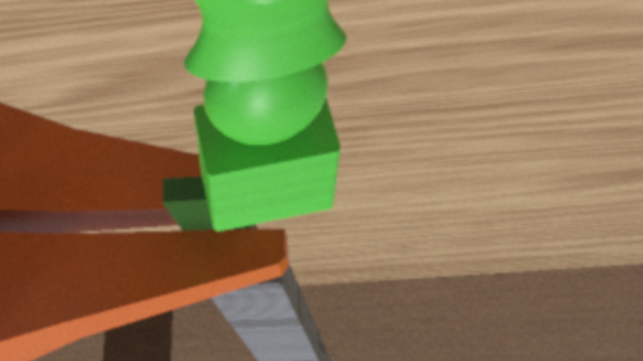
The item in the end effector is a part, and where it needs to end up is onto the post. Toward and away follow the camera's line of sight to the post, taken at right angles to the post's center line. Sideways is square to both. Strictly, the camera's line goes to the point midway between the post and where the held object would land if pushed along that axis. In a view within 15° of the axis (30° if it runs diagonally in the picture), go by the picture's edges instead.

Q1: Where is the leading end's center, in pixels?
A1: (266, 188)
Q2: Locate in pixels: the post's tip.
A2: (196, 188)
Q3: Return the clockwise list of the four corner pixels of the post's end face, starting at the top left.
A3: (163, 178), (231, 173), (231, 197), (162, 202)
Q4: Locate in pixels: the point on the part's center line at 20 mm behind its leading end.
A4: (265, 102)
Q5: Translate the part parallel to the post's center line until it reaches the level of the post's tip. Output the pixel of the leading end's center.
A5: (268, 193)
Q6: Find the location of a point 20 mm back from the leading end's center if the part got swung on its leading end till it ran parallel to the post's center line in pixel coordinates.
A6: (238, 120)
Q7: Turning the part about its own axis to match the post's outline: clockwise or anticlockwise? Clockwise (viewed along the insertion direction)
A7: Clockwise
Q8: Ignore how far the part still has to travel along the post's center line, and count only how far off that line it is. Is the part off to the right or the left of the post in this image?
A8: The right
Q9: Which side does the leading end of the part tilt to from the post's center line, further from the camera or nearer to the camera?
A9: Nearer
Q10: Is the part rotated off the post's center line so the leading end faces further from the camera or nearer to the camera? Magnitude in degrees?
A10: 1.8 degrees nearer
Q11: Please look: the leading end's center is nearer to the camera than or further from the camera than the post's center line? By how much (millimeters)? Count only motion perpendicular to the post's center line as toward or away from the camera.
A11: 5.3 mm nearer
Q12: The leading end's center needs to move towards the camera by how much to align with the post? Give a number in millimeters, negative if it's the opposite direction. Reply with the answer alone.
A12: -5.3
